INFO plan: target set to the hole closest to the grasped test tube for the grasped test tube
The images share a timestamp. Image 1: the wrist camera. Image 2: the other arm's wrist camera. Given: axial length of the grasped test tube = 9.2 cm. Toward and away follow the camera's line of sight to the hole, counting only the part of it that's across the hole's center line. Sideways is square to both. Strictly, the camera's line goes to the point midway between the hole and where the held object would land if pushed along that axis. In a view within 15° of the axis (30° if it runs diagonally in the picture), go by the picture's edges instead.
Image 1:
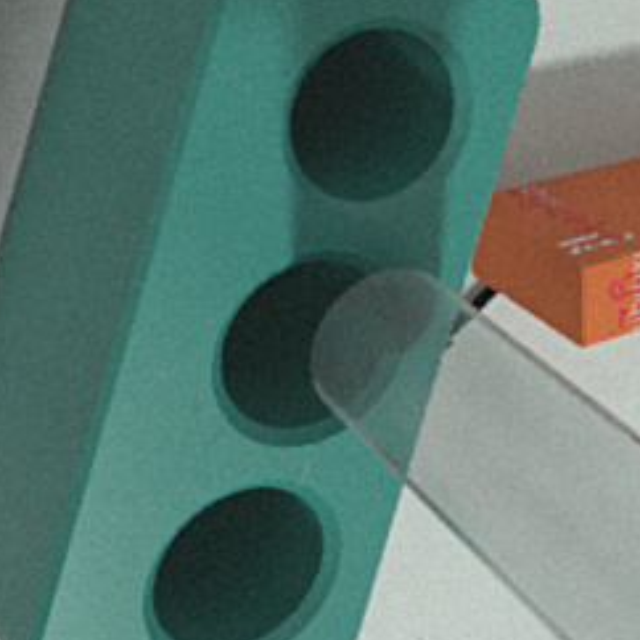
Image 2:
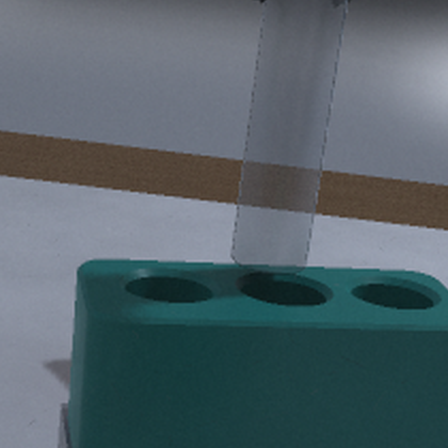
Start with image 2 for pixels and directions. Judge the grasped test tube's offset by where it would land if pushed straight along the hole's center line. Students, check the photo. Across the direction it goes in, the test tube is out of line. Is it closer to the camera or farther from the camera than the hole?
Farther

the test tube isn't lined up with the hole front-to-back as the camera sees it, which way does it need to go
forward, toward the camera

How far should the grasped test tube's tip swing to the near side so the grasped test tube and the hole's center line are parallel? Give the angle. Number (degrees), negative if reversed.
1

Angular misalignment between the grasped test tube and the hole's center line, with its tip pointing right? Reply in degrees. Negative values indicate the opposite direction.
-1

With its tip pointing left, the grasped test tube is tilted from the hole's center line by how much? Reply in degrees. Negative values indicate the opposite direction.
1
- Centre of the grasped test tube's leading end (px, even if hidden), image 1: (384, 342)
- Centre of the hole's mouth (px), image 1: (313, 350)
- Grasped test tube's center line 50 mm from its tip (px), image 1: (601, 534)
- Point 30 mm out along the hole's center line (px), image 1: (429, 453)
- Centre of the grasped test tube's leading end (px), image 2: (268, 263)
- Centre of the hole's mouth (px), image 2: (284, 288)
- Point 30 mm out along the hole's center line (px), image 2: (298, 176)
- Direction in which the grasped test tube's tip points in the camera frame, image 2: [-0.14, 0.93, 0.35]
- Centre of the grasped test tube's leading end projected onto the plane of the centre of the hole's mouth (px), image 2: (266, 279)
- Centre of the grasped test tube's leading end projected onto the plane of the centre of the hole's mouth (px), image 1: (367, 328)

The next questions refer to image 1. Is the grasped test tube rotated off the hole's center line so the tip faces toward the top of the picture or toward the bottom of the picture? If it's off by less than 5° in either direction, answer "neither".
neither

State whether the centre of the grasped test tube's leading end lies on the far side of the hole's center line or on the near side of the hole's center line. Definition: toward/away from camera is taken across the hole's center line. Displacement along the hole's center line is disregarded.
Far side

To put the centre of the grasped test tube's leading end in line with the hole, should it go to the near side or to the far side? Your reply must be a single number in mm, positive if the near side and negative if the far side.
4.1
